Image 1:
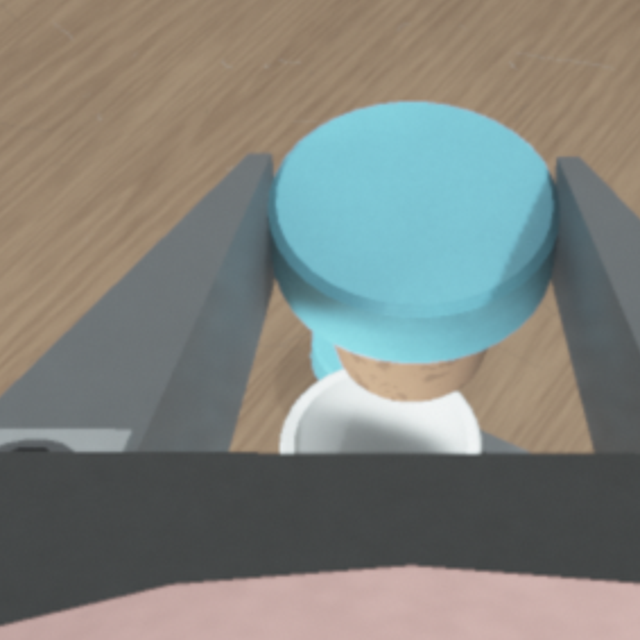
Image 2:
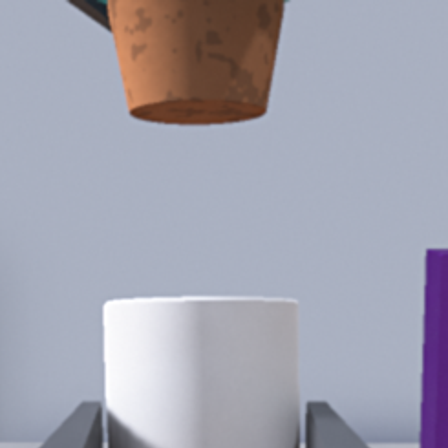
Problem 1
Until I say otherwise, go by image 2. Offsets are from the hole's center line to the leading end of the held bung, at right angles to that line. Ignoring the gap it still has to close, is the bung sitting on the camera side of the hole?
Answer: Yes
